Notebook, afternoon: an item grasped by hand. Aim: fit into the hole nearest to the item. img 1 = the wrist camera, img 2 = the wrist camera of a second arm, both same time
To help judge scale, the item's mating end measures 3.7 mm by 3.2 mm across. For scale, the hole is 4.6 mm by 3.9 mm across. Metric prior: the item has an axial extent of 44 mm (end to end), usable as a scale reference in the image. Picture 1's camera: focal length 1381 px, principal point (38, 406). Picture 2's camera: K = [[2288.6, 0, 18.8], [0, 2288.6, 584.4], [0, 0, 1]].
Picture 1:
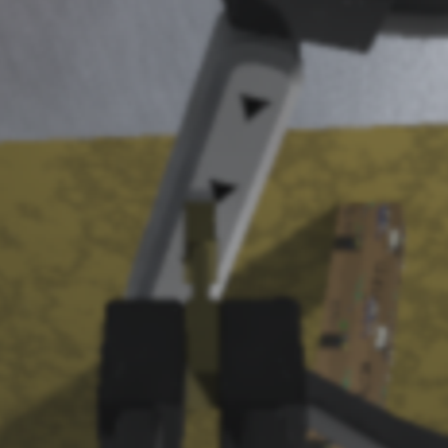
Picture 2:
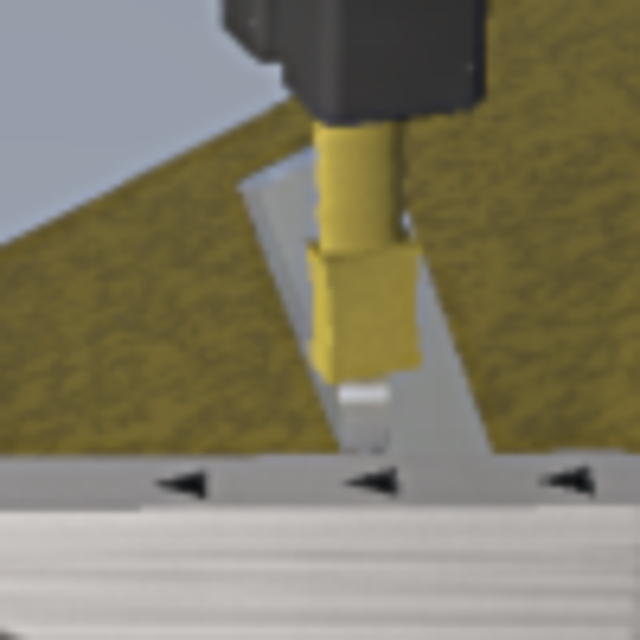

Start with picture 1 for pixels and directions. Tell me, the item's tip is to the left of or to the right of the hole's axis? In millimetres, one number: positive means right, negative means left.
-3.3
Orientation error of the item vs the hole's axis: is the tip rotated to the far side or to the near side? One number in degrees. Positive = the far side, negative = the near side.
-2.2
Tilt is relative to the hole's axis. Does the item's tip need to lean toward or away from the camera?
It needs to lean away from the camera.
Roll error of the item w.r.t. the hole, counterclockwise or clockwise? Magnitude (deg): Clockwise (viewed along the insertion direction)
Hard to tell from this view: somewhere between 13.0 deg counterclockwise and 50.0 deg counterclockwise. A closer look or another angle would help.
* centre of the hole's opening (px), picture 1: (221, 190)
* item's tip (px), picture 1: (199, 194)
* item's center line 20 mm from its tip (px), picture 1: (201, 275)
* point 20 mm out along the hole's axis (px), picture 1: (223, 266)
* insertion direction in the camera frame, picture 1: [0.08, -0.65, 0.75]
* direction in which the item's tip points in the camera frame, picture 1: [0.08, -0.68, 0.73]
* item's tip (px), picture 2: (368, 447)
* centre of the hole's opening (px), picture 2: (379, 482)
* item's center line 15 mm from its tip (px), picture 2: (363, 270)
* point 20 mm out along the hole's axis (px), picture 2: (383, 239)
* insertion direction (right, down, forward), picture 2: [0.06, 0.86, 0.51]
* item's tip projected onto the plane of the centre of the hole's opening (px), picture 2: (368, 462)
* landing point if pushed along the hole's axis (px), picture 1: (199, 189)
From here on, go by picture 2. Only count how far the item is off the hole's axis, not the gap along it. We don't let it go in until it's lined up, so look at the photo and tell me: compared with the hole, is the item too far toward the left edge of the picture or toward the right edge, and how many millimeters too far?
Toward the left edge, 0.9 mm
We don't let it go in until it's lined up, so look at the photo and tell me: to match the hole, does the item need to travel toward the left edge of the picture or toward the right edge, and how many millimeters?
Toward the right edge, 0.9 mm
